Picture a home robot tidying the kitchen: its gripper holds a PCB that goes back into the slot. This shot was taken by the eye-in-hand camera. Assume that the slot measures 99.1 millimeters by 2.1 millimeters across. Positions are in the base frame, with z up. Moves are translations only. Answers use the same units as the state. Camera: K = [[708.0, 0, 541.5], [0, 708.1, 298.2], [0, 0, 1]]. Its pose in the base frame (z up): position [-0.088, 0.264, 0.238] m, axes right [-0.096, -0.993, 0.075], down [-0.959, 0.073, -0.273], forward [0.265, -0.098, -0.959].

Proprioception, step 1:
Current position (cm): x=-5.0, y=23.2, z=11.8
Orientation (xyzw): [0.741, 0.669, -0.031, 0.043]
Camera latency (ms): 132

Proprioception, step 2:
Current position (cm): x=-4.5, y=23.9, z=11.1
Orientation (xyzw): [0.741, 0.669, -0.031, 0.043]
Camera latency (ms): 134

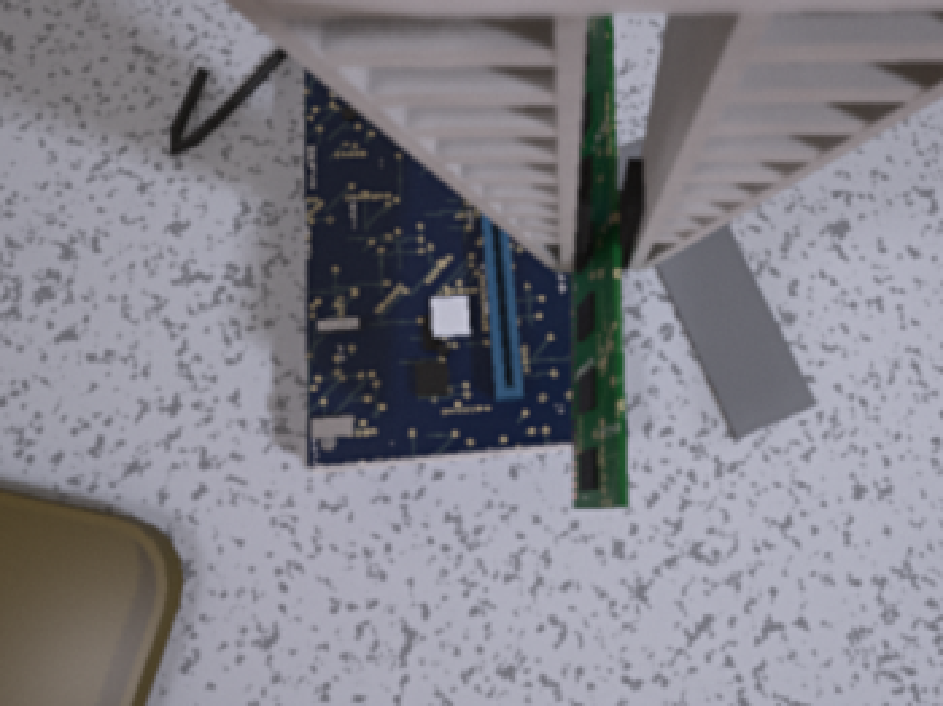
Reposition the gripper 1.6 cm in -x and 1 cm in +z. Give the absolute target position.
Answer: x=-6.1, y=23.9, z=12.1
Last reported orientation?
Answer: [0.741, 0.669, -0.031, 0.043]
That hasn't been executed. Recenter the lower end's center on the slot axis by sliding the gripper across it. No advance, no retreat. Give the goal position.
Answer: x=-1.3, y=25.3, z=11.1
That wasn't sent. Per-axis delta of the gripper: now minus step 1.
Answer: x=0.5, y=0.7, z=-0.7
